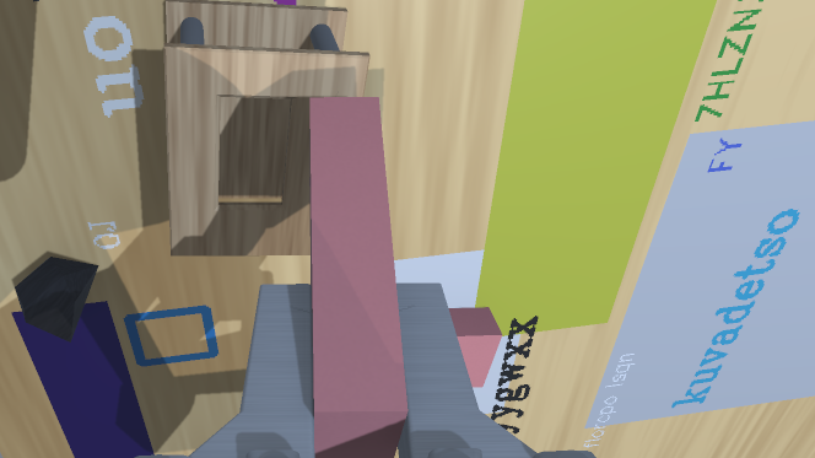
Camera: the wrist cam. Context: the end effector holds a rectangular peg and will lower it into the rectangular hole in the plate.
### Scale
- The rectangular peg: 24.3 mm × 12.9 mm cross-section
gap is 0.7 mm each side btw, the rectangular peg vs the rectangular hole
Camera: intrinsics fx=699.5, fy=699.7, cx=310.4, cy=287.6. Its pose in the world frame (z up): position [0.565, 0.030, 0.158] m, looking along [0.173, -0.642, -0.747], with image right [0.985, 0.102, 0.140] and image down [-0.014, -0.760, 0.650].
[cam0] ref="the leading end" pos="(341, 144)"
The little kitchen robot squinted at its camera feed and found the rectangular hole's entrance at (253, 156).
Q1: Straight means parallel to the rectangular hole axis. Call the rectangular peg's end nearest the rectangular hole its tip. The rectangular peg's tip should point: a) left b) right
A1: a

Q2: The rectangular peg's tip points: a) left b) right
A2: b

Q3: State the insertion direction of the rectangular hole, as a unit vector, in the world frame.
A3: [0.00, 0.00, -1.00]

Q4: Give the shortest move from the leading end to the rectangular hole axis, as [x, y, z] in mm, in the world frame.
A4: [-16.7, -7.7, 0.0]

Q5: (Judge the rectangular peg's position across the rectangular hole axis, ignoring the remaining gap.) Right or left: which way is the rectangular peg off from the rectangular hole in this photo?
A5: It's off to the right.

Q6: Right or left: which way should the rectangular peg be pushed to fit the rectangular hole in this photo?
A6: It should be pushed to the left.

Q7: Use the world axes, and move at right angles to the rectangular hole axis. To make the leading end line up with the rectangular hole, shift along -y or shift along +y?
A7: -y

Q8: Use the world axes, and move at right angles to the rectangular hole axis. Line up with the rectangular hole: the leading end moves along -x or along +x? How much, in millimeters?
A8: 16.7 mm -x

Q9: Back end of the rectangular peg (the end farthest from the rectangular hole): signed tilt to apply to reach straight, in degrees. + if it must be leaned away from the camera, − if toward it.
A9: -14°

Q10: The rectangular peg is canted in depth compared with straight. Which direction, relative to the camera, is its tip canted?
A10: Toward the camera

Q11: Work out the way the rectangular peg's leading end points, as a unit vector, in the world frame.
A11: [0.10, 0.28, -0.95]

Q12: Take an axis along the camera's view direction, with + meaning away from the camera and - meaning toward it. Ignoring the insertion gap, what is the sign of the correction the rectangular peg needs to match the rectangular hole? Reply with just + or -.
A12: +

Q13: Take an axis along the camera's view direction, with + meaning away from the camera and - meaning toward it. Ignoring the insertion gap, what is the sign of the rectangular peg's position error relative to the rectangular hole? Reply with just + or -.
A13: -

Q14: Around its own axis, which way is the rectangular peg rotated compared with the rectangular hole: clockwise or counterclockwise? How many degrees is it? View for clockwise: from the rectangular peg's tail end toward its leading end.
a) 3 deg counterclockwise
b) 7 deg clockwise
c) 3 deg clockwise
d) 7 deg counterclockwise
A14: d

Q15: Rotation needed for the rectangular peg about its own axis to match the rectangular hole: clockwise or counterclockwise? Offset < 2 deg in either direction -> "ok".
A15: Clockwise

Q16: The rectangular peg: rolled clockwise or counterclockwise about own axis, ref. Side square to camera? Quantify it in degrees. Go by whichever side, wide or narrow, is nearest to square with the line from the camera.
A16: 4 deg clockwise

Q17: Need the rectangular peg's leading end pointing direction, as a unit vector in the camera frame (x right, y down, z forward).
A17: [-0.01, -0.84, 0.55]

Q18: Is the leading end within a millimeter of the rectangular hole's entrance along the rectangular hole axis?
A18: No

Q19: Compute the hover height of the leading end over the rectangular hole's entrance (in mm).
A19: 7.8

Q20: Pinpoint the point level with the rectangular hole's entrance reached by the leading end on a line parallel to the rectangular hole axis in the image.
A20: (335, 125)

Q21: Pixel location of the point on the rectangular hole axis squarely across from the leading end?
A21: (256, 176)
